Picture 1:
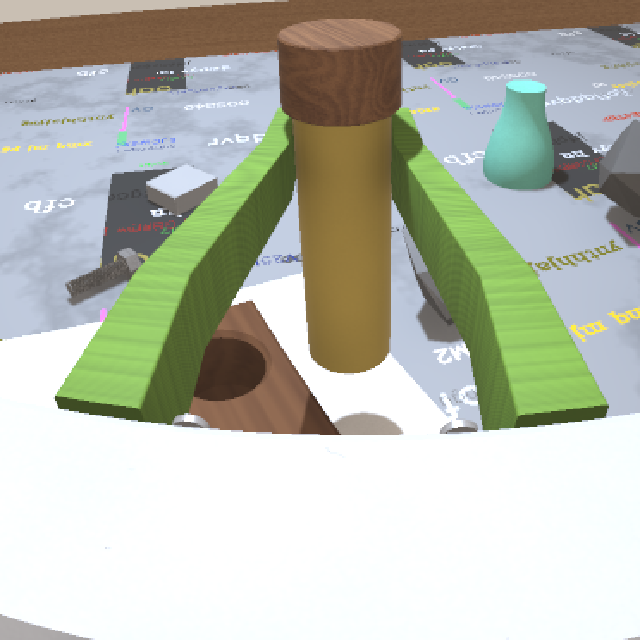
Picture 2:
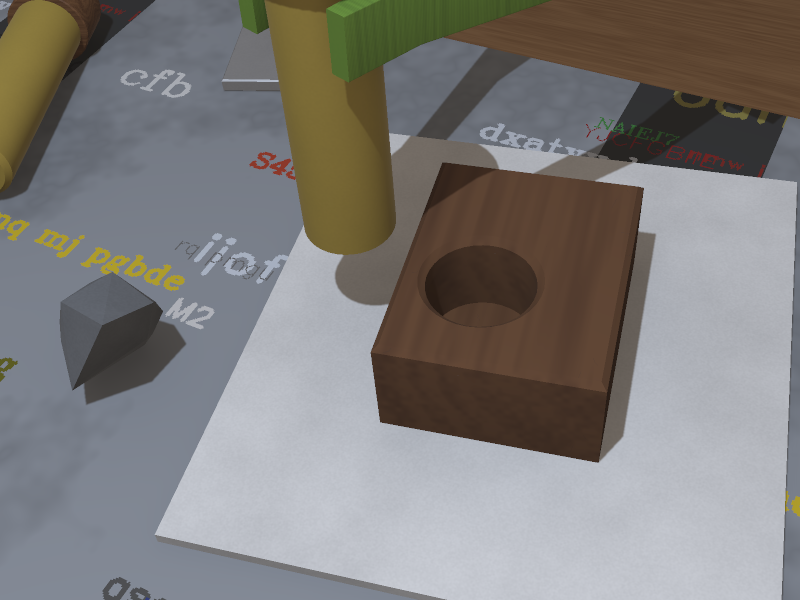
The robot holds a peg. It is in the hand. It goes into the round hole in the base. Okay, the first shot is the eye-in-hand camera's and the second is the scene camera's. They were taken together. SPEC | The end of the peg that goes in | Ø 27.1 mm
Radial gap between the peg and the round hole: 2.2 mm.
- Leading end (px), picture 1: (349,350)
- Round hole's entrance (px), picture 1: (218,363)
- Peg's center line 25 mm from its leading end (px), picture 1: (347,293)
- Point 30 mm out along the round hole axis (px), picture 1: (207,294)
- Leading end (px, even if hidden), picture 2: (350,226)
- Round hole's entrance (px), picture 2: (480,279)
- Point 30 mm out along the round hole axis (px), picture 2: (479,198)
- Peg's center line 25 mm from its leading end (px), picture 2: (342,161)
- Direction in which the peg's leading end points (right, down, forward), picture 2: [0.06, 0.67, 0.74]
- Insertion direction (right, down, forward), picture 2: [0.07, 0.68, 0.73]
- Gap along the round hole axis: 0 mm
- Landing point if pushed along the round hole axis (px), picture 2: (350,227)
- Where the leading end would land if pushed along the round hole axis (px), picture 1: (349,351)
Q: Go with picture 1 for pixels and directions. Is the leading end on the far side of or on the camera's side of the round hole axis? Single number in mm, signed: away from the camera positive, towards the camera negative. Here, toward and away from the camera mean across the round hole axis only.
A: 2
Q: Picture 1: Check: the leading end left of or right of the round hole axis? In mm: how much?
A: 44 mm right
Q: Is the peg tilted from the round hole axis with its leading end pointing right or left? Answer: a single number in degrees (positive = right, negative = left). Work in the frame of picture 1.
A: 1
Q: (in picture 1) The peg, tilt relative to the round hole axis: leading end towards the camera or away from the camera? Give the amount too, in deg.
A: 1 degree towards
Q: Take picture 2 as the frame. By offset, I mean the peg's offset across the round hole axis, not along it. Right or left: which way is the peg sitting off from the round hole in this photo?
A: left
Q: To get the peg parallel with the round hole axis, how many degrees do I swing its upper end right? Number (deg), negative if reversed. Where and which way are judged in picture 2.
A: 0
